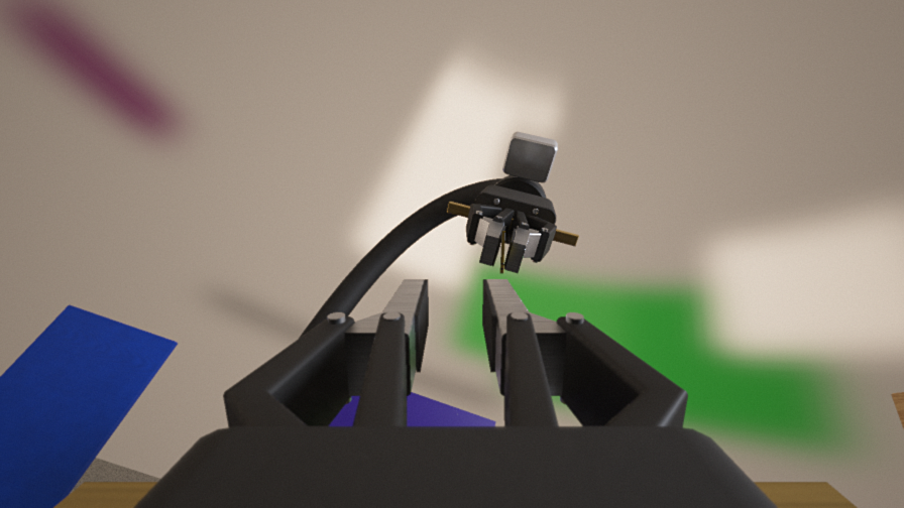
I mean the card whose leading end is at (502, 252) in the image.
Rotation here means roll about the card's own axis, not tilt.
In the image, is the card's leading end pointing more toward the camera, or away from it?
toward
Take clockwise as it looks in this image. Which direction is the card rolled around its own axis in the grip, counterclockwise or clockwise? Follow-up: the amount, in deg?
counterclockwise, 13°
